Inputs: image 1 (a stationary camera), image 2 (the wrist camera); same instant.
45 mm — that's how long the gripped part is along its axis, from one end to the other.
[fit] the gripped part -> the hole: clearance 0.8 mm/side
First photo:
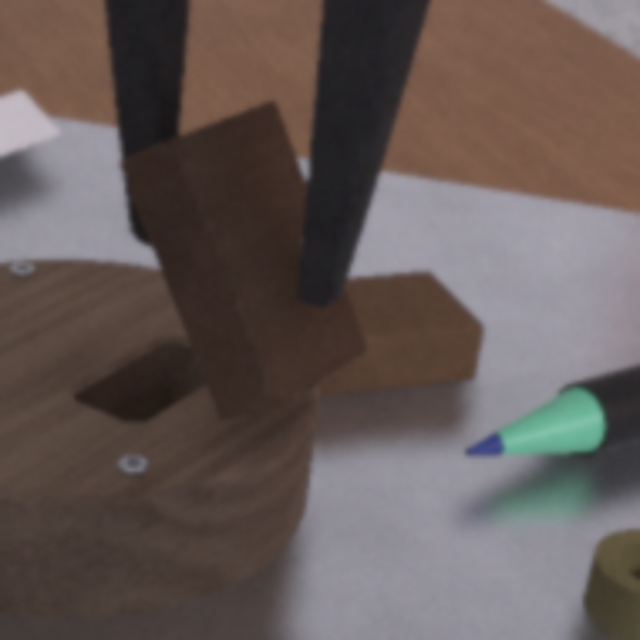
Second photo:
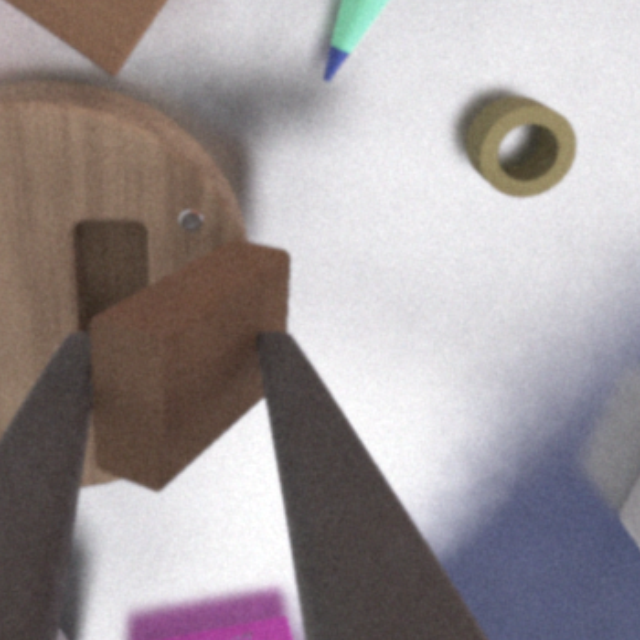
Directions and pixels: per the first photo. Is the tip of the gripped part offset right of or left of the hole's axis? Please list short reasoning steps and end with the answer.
Tip at [296, 384], hole at [154, 376]
Gap along the axis ≈ 9.7 mm
Pushed straight in, it lands at [290, 434]
Its miss has a component of 140.5 px right
Scale that way ≈ 5.71 px/mm
Offset = 140.5 / 5.71 = 24.6 mm
Final answer: Right
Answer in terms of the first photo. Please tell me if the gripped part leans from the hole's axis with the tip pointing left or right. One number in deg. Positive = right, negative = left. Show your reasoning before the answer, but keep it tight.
Tip at [296, 384]
30 mm back along its center line: [231, 216]
If it were straight, that would be at [314, 218]
The difference has a component of 81.6 px left
At about 6.25 px/mm, that's 81.6 / 6.25 = 13.1 mm
Its back end leans asin(13.1 / 30) = 26° that way, so its tip points right
Final answer: 26
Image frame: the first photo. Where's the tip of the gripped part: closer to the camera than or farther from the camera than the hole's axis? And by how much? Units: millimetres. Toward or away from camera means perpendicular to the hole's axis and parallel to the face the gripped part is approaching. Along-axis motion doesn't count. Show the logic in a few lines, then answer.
The first photo: tip at [296, 384], hole at [154, 376]
The second photo: tip at [257, 311], hole at [112, 290]
Let g be the gap along the axis, d the offset away from the first photo's camera, and s the offset to the right in the first photo
s ≈ 24.6 mm
In the first photo it looks 0.0 mm out along the axis: 0.87 g + 0.49 d - 0.02 s = 0.0
In the second photo it looks -0.7 mm out along the axis: 0.41 g - 0.66 d - 0.63 s = -0.7
Solving: g = 9.8 mm, d = -16.3 mm
Final answer: Closer, 16.3 mm
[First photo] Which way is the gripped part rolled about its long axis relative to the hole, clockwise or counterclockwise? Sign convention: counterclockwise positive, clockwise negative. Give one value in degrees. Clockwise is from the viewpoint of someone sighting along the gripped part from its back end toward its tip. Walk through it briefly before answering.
Across its tip, its midline runs from [266, 392] to [326, 377]
Matched to the hole, that would run from [266, 392] to [326, 377]
So it's rolled about 0°
Final answer: 0
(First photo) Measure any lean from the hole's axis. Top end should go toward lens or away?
toward
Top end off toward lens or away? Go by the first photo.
away
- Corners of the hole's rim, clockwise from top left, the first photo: [67, 393], [170, 334], [237, 361], [136, 423]
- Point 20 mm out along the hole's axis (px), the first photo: [159, 276]
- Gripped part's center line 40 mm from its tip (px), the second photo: [142, 394]
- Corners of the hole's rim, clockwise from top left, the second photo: [71, 223], [147, 222], [150, 354], [78, 354]
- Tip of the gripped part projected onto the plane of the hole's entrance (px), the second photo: [253, 291]
